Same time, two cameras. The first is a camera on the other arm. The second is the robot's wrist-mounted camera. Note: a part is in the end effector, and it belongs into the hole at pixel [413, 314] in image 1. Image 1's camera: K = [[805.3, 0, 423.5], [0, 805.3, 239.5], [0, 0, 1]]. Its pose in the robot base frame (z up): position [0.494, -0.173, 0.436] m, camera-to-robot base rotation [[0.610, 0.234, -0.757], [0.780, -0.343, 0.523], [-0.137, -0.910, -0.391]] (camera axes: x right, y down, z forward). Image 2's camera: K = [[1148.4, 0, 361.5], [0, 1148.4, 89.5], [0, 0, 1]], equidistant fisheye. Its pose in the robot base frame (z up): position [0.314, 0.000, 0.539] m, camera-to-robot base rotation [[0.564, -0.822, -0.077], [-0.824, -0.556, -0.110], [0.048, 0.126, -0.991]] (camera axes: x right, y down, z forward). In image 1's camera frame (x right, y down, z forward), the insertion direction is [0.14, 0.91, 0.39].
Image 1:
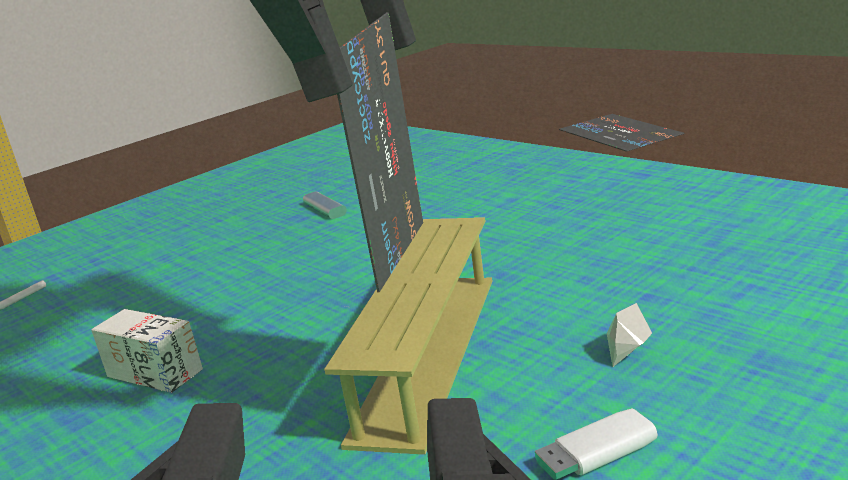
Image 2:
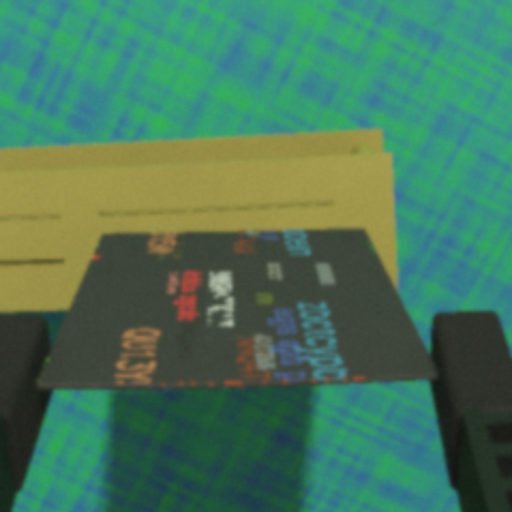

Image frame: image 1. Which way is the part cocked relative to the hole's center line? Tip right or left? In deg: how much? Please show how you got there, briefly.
Tip at (402, 255)
50 mm back along its center line: (379, 132)
If it were straight, that would be at (381, 129)
The difference has a component of 2.3 px left
At about 2.8 px/mm, that's 2.3 / 2.8 = 0.8 mm
Its tail end leans asin(0.8 / 50) = 1° that way, so its tip points right
=> right, 1°
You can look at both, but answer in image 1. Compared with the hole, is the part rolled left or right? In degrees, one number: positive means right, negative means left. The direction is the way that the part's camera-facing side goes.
-3
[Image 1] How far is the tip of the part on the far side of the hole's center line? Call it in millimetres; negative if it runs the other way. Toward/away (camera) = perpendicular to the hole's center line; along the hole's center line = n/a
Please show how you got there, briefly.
Image 1: tip at (402, 255), hole at (413, 314)
Image 2: tip at (233, 232), hole at (215, 208)
Let g be the gap along the axis, d the offset away from image 1's camera, and s the offset to the right in image 1
s ≈ -0.7 mm
In image 1 it looks 22.9 mm out along the axis: 0.88 g + 0.47 d = 22.9
In image 2 it looks 5.0 mm across the axis (right is positive): -0.74 d - 0.67 s = 5.0
Solving: g = 29.3 mm, d = -6.1 mm
=> -6.1
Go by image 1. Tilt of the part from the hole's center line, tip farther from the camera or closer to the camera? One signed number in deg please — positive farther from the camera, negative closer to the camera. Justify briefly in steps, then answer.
If it were straight, the part would be seen about 66° from end-on
It's seen about 62° from end-on
Its tail end leans 66 - 62 = 4° closer to the camera, so its tip points farther from the camera
=> 4
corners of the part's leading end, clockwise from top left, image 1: (420, 224), (422, 224), (381, 290), (378, 290)
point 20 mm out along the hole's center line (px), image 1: (406, 270)
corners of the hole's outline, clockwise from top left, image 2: (103, 210), (330, 199), (330, 205), (104, 216)
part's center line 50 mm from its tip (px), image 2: (235, 305)
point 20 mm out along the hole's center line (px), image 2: (208, 229)
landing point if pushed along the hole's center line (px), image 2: (241, 201)
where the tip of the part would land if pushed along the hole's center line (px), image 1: (412, 321)
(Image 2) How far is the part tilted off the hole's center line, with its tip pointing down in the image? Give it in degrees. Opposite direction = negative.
1
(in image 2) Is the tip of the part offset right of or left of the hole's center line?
right
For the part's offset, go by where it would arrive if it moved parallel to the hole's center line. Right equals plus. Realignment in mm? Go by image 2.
-5.9 mm
